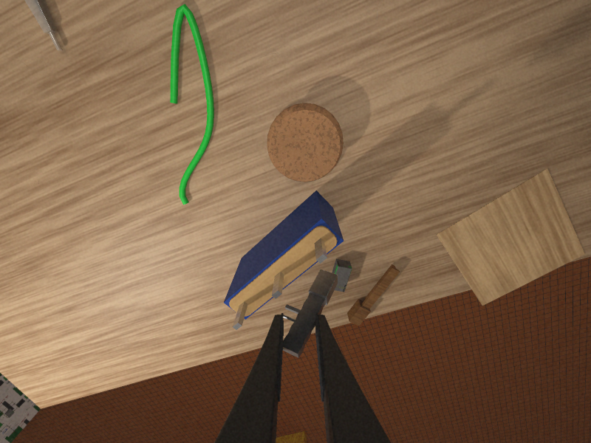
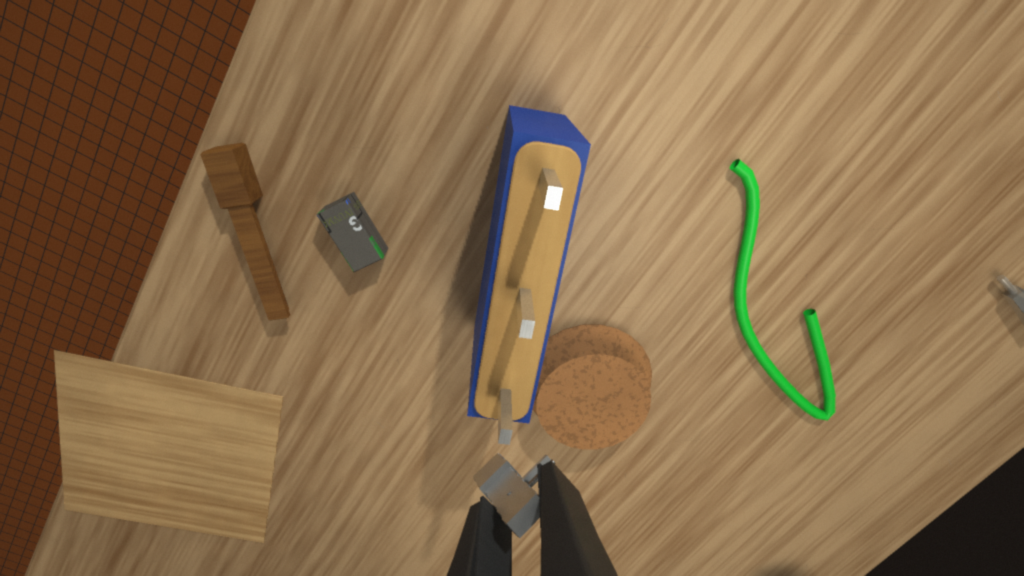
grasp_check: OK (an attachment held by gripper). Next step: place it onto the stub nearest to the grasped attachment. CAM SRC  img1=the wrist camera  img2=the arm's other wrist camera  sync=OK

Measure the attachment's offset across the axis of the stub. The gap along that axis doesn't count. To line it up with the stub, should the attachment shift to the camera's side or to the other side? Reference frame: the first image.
the camera's side
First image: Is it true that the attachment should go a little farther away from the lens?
No
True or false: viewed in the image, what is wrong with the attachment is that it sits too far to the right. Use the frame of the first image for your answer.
True
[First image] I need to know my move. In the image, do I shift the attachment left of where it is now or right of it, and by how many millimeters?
Left of it, 3.2 mm
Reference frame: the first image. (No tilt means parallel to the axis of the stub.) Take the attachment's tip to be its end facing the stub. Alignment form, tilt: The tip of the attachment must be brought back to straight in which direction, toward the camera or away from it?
The tip must be brought back 16° away from the camera.
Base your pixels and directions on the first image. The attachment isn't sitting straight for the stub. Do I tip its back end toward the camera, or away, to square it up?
Toward
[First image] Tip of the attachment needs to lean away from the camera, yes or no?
Yes
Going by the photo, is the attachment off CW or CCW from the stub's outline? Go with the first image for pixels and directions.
It's off 42° CW.
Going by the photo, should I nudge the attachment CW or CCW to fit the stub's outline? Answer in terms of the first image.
Nudge it 42° CCW.
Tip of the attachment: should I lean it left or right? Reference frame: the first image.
Left.
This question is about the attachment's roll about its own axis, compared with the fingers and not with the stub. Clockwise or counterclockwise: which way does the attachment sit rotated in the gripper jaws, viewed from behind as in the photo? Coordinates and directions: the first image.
Counterclockwise
